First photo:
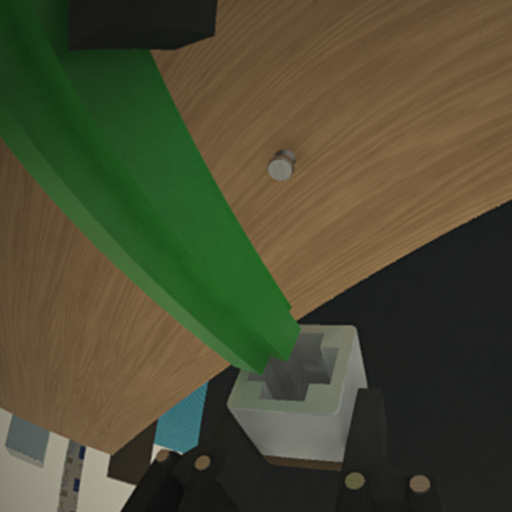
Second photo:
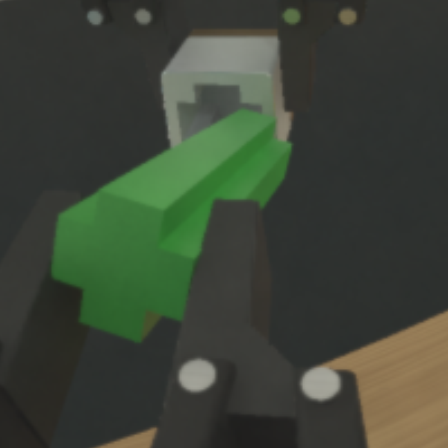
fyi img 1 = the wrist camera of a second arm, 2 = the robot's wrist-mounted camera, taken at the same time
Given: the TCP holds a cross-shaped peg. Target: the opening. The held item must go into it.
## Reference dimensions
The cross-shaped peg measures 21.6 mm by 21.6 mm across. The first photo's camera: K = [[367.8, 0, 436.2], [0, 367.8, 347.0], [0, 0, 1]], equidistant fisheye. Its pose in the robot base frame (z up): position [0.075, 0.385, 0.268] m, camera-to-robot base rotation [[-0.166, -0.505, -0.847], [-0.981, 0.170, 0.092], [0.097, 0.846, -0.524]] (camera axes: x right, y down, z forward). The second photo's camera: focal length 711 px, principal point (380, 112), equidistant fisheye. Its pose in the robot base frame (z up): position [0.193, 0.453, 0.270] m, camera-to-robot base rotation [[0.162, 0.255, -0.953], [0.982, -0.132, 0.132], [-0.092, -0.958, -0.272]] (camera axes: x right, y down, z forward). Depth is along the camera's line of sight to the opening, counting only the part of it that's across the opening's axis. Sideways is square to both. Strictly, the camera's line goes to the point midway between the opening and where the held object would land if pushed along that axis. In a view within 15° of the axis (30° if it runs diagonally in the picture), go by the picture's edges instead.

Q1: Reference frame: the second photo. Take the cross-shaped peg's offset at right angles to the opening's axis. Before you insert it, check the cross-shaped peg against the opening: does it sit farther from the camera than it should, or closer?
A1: Farther

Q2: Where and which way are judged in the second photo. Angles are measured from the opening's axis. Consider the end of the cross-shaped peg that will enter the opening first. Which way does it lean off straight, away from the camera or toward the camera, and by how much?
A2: Away from the camera, 19°

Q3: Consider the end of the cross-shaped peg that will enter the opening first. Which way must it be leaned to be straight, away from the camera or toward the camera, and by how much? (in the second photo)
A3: Toward the camera, 19°

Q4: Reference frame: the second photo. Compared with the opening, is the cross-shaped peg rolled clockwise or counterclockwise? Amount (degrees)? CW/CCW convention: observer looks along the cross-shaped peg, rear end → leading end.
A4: Clockwise, 14°

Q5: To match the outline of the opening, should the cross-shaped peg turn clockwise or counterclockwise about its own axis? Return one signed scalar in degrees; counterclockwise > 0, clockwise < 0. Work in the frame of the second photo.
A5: 14

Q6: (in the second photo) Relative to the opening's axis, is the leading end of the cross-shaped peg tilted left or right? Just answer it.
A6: Right

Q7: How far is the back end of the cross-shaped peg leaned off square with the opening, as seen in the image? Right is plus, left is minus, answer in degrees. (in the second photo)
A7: -8°

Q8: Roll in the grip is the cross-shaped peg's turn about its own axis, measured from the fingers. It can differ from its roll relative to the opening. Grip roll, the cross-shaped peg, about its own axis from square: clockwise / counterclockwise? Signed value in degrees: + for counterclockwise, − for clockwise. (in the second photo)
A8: -14

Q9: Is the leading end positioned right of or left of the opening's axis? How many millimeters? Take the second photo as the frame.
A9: Right, 11 mm

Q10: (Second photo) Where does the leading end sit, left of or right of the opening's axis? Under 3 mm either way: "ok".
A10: Right
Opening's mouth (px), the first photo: (292, 363)
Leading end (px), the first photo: (262, 336)
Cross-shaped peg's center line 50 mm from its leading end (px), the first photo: (162, 218)
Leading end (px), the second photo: (250, 150)
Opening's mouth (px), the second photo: (220, 123)
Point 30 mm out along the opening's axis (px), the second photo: (194, 182)
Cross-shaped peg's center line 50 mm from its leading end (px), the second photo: (204, 192)
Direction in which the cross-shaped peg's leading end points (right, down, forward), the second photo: [0.02, -0.12, 0.99]
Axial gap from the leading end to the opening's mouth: 6 mm
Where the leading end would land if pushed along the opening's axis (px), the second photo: (254, 140)
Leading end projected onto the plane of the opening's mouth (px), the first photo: (268, 349)
